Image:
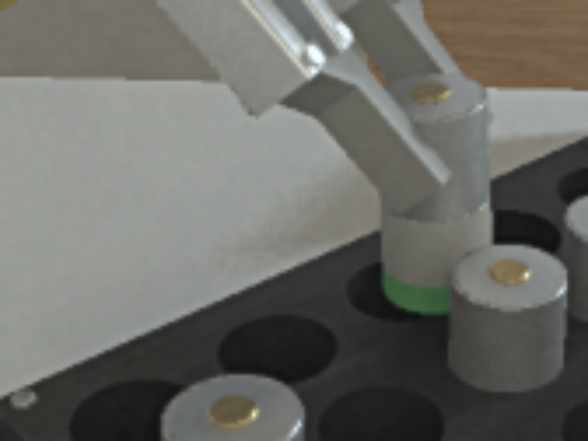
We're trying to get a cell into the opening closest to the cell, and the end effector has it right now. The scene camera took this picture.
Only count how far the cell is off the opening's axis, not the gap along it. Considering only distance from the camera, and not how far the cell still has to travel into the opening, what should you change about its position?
Move it farther from the camera

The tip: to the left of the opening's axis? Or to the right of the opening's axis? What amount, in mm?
8.8 mm right

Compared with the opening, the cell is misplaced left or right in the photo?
Right
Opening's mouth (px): [401, 289]
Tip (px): [438, 284]
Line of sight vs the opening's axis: 57°
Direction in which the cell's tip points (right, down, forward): [0.00, 0.92, 0.38]
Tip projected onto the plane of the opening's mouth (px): [438, 296]
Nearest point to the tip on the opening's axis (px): [401, 277]
